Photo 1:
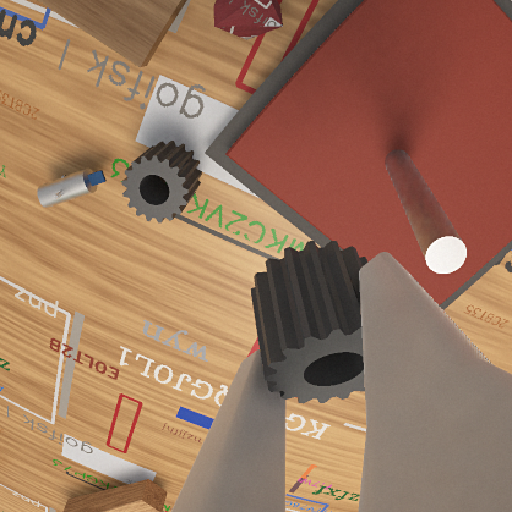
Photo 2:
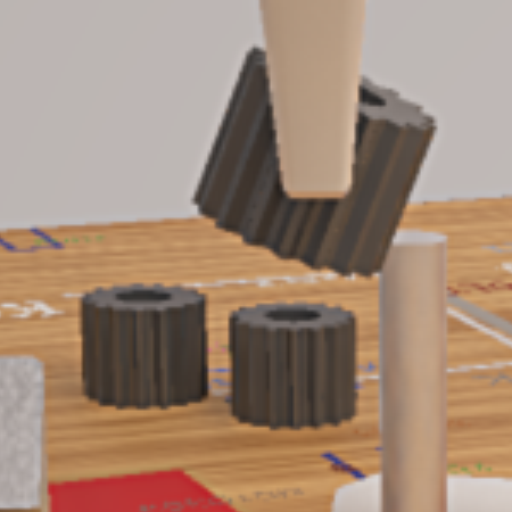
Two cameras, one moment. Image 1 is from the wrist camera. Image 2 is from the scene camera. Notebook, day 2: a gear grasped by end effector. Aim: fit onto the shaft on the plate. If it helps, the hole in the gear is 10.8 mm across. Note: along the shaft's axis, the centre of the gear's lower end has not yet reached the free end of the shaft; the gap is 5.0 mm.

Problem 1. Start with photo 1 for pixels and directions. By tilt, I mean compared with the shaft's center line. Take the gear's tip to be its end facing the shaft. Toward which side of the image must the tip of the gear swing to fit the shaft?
Right
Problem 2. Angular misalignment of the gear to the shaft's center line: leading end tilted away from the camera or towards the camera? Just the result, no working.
towards
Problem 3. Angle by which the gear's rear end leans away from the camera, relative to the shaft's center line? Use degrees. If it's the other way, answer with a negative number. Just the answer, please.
19.6
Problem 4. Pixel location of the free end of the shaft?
[446, 255]
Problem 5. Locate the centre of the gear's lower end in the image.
[311, 285]
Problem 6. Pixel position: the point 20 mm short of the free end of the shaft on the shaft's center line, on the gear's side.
[473, 310]
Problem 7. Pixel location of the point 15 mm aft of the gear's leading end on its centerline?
[328, 347]
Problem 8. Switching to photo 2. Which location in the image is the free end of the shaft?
[412, 237]
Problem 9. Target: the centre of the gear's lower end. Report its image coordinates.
[287, 235]
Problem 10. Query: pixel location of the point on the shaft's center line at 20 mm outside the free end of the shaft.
[411, 84]
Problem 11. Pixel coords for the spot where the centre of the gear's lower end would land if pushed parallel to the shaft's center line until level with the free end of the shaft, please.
[288, 275]
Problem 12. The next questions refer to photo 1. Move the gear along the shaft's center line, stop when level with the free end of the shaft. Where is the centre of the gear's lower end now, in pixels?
[312, 272]
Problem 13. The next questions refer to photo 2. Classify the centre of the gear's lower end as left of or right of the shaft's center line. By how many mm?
left, 15.4 mm
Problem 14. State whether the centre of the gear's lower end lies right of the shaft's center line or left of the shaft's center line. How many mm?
left, 15.4 mm
